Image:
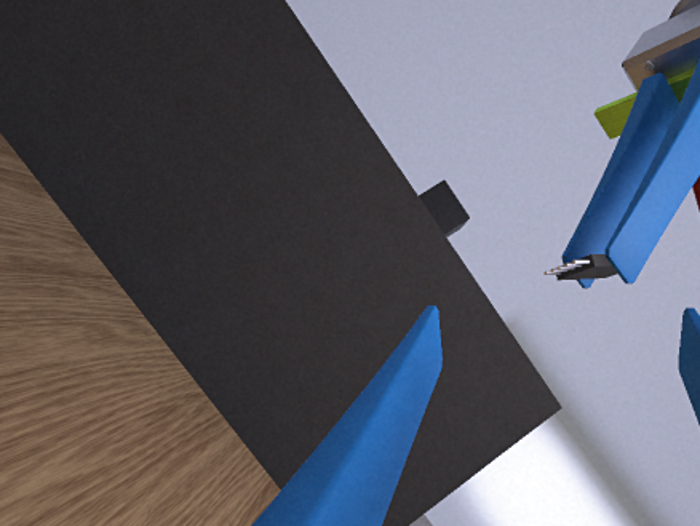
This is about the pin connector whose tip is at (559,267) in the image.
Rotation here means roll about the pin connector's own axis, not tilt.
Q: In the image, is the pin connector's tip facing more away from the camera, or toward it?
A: toward
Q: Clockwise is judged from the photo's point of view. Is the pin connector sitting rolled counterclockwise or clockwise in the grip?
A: counterclockwise
